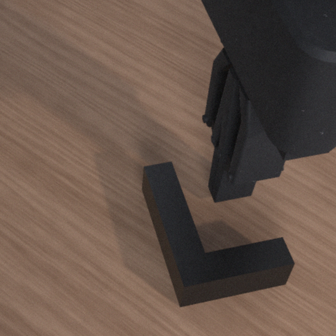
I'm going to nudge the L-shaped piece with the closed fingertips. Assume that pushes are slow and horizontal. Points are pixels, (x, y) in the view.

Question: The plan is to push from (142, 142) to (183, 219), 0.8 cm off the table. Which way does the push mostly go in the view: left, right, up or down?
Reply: down

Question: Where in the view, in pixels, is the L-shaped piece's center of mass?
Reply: (200, 244)

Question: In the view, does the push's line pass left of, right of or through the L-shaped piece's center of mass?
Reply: Through it

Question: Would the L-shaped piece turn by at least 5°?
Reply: No.
